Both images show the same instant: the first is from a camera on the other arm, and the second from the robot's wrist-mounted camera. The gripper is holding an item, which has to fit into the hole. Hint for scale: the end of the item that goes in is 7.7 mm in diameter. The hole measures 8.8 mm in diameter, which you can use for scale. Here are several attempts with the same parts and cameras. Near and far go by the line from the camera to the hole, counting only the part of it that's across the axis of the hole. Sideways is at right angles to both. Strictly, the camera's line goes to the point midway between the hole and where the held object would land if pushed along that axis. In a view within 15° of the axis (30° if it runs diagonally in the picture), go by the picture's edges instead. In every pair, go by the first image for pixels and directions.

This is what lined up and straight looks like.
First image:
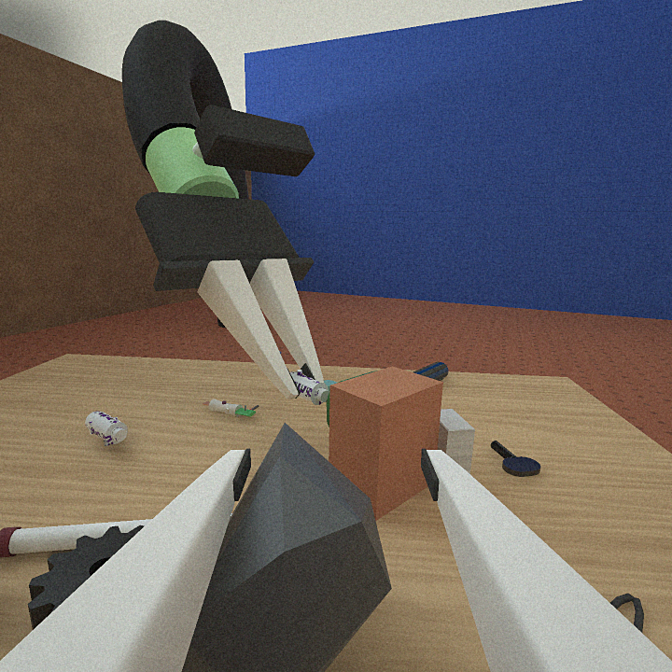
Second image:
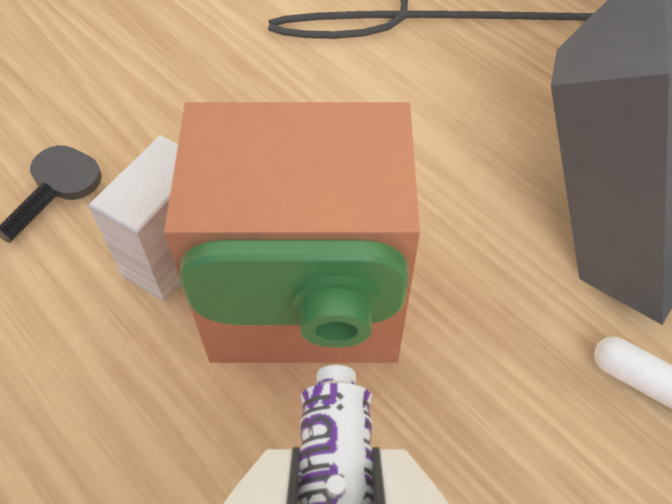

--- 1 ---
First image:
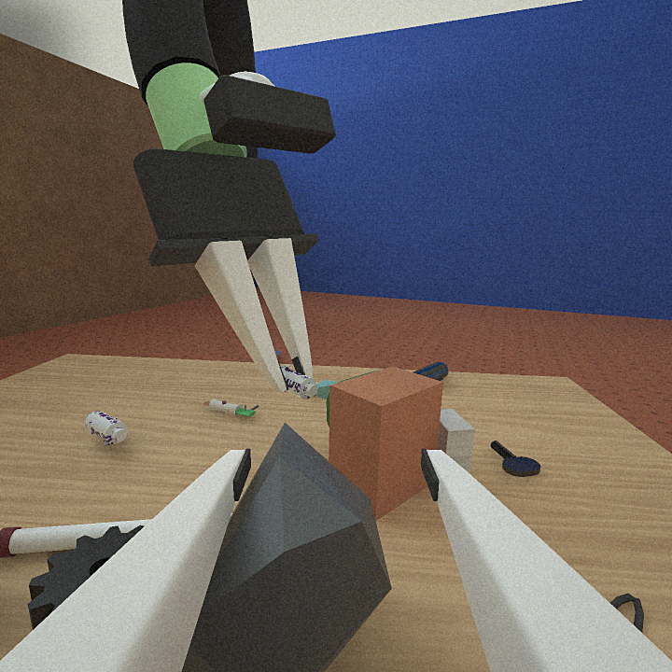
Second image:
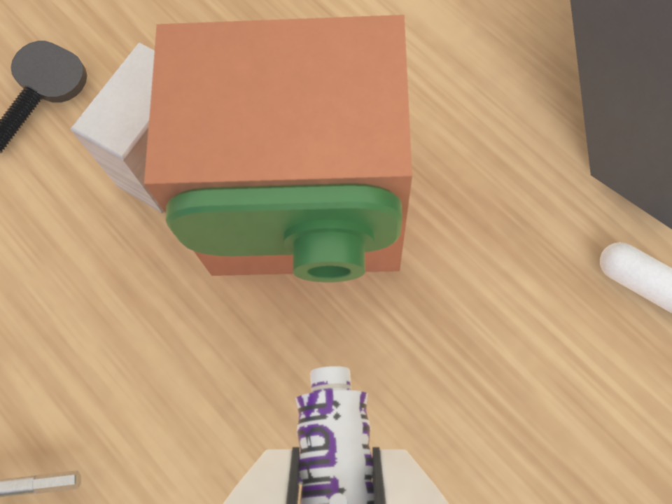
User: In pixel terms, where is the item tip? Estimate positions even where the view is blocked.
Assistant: [313, 391]

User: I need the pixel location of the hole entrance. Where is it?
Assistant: [335, 401]

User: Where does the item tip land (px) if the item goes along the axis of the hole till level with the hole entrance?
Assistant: [335, 401]
